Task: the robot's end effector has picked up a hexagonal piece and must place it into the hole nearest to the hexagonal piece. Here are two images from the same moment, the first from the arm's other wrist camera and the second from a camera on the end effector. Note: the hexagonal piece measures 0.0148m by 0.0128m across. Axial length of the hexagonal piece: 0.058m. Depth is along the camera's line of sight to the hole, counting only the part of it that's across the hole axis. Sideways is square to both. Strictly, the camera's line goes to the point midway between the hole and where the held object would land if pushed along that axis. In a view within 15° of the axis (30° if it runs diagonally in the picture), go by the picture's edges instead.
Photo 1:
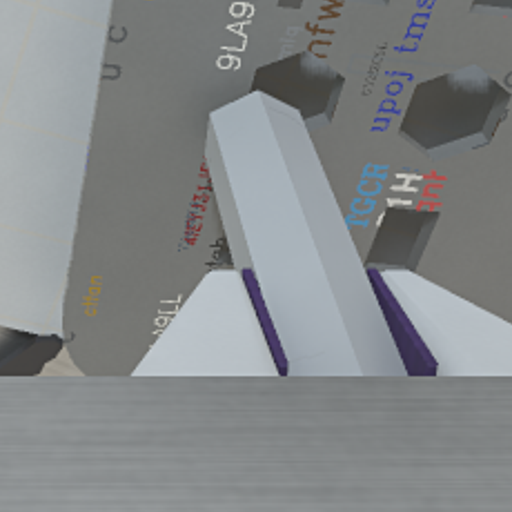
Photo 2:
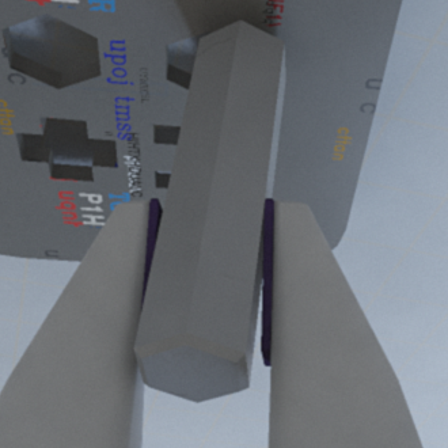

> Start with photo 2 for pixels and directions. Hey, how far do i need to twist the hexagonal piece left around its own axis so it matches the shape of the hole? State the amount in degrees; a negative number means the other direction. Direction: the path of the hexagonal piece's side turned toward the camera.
-7
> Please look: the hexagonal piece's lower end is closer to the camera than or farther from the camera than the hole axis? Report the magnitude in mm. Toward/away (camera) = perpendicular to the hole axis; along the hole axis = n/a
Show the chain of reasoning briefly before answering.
Photo 2: tip at (244, 55), hole at (207, 66)
Photo 1: tip at (249, 128), hole at (293, 97)
Let g be the gap along the axis, d the offset away from photo 2's camera, and s the offset to the right in photo 2
s ≈ 5.5 mm
In photo 2 it looks -2.3 mm out along the axis: 0.72 g + 0.69 d - 0.02 s = -2.3
In photo 1 it looks 1.8 mm out along the axis: 0.52 g - 0.7 d - 0.49 s = 1.8
Solving: g = 1.8 mm, d = -5.1 mm
Answer: 5.1 mm closer
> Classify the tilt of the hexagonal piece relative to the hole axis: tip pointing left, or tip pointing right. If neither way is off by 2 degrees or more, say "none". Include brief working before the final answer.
Tip at (244, 55)
50 mm back along its center line: (200, 321)
If it were straight, that would be at (225, 343)
The difference has a component of 26.7 px left
At about 8.18 px/mm, that's 26.7 / 8.18 = 3.3 mm
Its tail end leans asin(3.3 / 50) = 4° that way, so its tip points right
Answer: right
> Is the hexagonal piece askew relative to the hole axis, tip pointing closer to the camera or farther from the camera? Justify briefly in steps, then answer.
If it were straight, the hexagonal piece would be seen about 45° from end-on
It's seen about 40° from end-on
Its tail end leans 45 - 40 = 5° closer to the camera, so its tip points farther from the camera
Answer: farther
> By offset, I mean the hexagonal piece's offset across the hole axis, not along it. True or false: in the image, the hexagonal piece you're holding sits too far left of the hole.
False
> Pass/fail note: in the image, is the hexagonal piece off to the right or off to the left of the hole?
Off to the right
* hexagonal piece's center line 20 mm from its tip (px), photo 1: (280, 220)
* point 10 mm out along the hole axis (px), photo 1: (308, 132)
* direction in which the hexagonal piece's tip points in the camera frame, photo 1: [-0.05, -0.67, 0.74]
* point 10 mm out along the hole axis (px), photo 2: (203, 114)
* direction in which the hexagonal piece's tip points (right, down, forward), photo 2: [0.05, -0.77, 0.64]
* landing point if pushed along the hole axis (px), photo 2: (244, 46)
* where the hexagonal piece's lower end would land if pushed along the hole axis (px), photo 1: (247, 122)
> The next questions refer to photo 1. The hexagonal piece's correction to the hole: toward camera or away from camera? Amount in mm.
Toward camera, 1.4 mm.
